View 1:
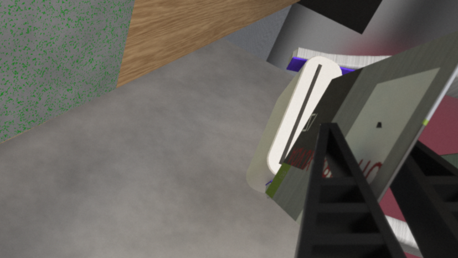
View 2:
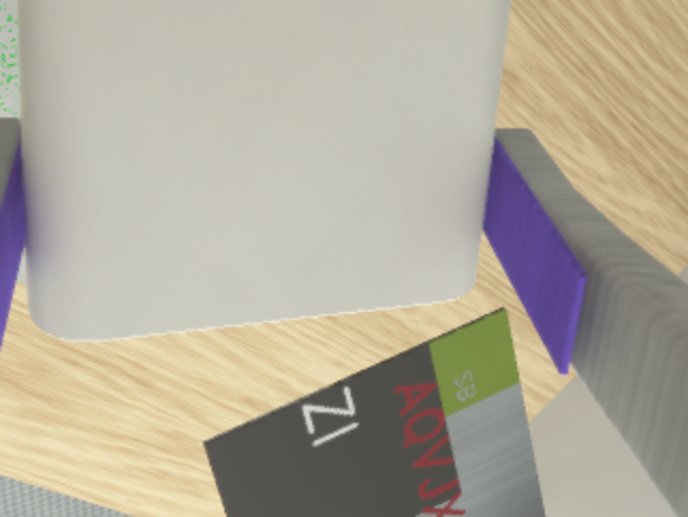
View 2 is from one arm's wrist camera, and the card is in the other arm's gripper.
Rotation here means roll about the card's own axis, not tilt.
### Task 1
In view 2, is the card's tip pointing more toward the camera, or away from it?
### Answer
Toward
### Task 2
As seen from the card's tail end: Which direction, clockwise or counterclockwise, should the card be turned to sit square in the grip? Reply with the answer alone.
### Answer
Counterclockwise
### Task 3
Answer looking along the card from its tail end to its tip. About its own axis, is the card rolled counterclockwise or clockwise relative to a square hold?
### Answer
Clockwise
